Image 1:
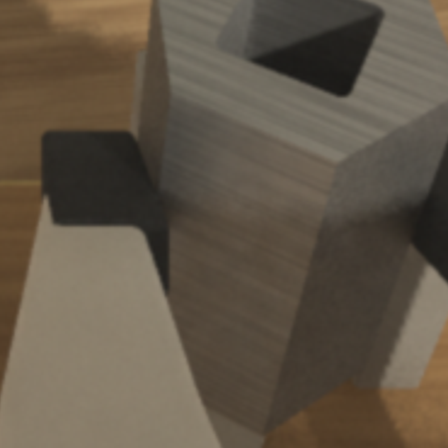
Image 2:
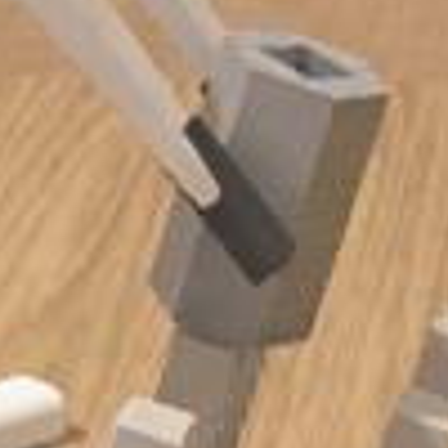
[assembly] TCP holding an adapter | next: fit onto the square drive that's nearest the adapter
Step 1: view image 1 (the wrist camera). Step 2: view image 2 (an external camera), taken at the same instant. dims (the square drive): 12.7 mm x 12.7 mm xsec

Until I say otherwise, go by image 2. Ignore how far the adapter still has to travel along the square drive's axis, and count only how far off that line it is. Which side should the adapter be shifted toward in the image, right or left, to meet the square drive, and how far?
Left, 1.2 mm
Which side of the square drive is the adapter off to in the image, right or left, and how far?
Right, 1.2 mm
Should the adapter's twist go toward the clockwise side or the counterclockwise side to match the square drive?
counterclockwise
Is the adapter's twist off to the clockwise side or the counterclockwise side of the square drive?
clockwise
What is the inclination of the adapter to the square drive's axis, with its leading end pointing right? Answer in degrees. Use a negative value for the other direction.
0.0
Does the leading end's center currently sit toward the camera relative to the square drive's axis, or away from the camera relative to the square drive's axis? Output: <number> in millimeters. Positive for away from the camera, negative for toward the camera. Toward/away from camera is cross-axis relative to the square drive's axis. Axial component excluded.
-2.2
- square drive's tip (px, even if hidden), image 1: (220, 339)
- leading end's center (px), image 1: (239, 309)
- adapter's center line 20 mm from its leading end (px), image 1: (261, 212)
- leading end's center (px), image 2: (228, 312)
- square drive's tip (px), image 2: (216, 327)
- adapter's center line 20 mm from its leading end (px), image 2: (259, 213)
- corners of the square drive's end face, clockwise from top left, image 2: (194, 307), (249, 327), (238, 346), (182, 326)
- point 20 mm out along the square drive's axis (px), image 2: (247, 229)
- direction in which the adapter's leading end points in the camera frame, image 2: [-0.34, 0.86, 0.38]
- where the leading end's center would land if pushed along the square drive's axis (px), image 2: (221, 333)
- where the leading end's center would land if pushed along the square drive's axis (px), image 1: (235, 328)
